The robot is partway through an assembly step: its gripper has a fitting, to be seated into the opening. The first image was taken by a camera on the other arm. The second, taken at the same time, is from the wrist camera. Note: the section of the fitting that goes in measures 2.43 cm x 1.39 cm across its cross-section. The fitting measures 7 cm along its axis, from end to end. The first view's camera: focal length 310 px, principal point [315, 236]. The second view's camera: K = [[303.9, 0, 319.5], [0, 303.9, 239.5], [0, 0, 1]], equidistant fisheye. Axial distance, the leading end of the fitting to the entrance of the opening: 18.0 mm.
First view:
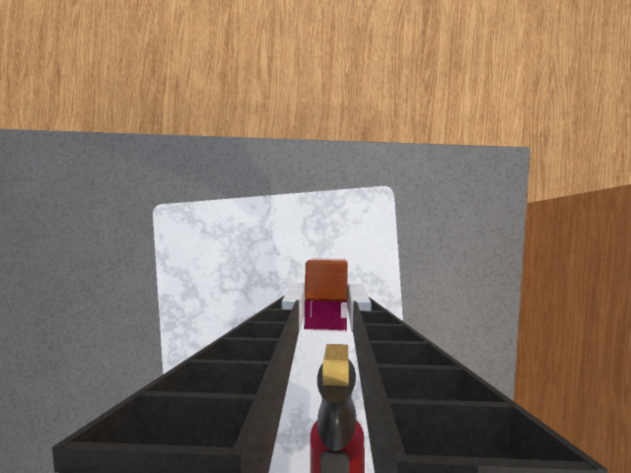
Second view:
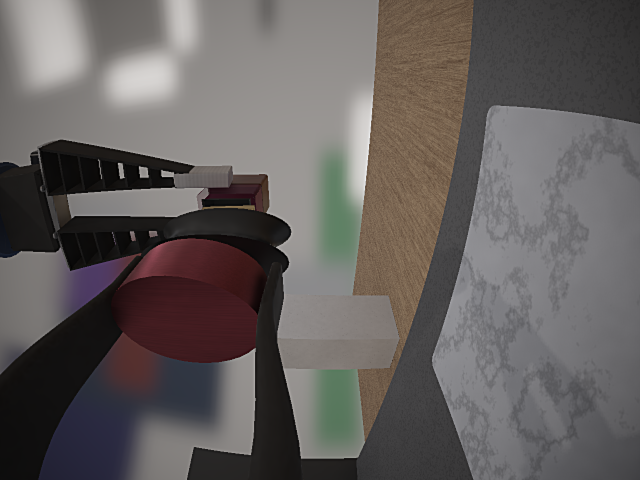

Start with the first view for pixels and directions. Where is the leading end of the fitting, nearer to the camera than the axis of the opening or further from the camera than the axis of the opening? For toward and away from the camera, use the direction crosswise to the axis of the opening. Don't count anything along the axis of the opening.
Further
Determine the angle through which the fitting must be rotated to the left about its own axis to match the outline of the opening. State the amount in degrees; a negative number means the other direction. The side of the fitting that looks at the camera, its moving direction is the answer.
0.0
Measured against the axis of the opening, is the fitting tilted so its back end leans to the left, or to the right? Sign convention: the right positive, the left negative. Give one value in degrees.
1.4
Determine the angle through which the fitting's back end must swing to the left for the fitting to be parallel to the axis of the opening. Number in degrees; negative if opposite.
1.4
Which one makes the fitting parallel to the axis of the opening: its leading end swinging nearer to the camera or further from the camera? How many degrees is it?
4.6 degrees further
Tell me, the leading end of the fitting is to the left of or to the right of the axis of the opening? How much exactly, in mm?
6 mm right
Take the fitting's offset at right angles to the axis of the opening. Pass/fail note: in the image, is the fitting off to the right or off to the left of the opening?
Off to the right
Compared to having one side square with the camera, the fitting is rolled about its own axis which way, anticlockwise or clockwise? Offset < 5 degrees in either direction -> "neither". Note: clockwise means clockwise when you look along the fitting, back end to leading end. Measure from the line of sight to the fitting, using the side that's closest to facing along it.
neither
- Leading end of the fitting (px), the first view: [336, 351]
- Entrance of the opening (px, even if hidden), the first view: [327, 323]
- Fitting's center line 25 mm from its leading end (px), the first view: [336, 393]
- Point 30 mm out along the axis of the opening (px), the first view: [326, 377]
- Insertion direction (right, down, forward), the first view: [0.02, -1.00, 0.04]
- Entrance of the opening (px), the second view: [227, 213]
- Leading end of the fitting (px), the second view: [230, 219]
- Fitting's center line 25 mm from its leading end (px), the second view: [217, 245]
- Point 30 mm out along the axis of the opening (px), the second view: [207, 241]
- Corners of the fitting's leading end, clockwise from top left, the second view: [205, 206], [253, 205], [255, 231], [209, 232]
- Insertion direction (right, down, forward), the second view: [0.03, -0.48, 0.88]
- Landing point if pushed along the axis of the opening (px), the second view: [240, 204]
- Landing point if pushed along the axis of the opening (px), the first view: [336, 320]
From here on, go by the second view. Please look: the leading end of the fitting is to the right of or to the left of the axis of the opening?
Right
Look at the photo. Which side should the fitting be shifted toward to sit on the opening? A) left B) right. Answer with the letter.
A
